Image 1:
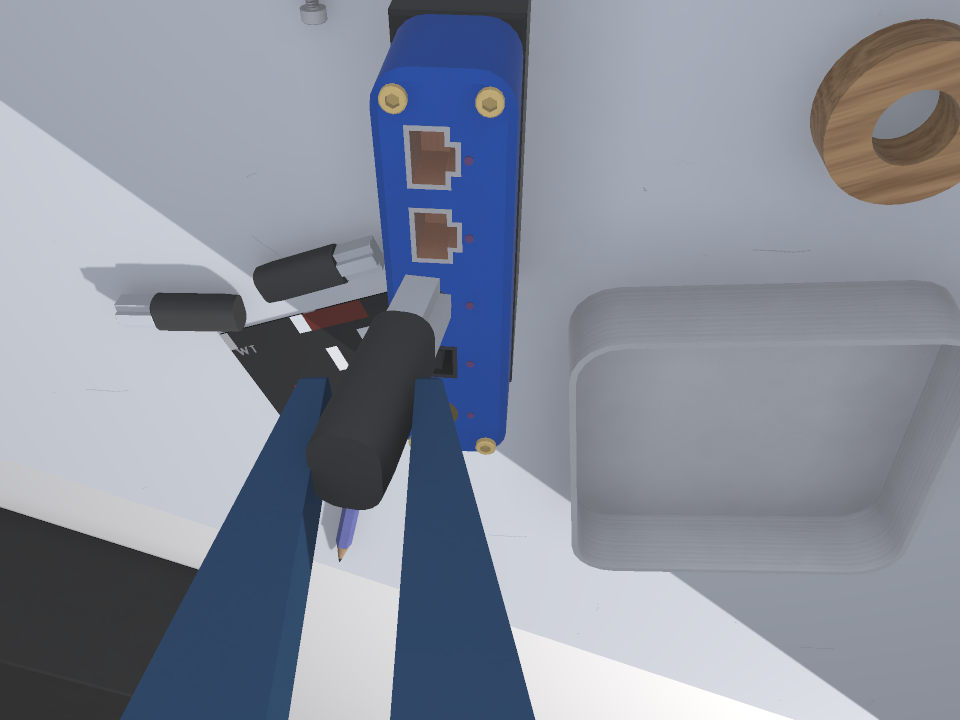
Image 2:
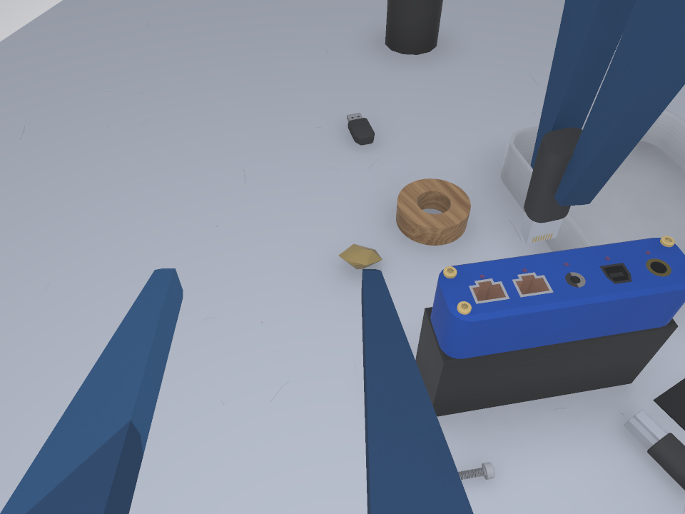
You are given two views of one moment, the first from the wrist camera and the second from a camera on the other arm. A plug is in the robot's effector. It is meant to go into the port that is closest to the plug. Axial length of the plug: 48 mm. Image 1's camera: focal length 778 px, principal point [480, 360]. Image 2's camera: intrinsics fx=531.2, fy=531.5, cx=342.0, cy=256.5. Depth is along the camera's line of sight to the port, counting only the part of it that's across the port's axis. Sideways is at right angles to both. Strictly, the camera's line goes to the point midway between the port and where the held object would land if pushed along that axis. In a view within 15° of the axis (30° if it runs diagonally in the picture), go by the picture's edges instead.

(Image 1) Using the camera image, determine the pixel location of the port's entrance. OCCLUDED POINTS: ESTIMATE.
[431, 236]
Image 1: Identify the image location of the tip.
[423, 302]
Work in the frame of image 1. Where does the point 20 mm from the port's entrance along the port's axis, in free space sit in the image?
[419, 290]
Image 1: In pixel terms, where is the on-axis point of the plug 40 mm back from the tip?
[362, 436]
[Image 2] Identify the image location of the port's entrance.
[532, 286]
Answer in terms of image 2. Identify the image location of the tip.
[537, 234]
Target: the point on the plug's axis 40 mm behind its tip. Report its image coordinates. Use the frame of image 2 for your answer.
[560, 160]
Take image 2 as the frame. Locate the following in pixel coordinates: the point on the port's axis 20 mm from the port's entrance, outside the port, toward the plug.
[545, 254]
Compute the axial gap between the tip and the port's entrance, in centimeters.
3.00 cm
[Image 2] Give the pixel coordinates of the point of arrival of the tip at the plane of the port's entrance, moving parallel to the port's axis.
[519, 283]
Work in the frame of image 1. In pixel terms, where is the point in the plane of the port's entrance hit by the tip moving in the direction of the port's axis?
[441, 217]
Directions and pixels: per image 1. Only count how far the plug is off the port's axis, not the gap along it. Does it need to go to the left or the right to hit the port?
left
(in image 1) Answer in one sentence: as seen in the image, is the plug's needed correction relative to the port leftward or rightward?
Its needed correction is leftward.
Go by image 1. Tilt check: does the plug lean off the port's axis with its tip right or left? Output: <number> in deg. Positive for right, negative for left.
7
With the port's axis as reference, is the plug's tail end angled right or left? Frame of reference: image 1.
left
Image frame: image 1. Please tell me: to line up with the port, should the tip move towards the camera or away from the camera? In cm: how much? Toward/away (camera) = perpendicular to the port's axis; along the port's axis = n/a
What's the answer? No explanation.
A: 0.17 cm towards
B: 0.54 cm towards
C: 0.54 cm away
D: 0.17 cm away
C
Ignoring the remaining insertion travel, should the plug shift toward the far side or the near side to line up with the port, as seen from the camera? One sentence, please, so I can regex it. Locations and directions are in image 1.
It should shift toward the far side.
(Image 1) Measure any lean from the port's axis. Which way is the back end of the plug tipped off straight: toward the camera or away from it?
The back end is tipped toward the camera.
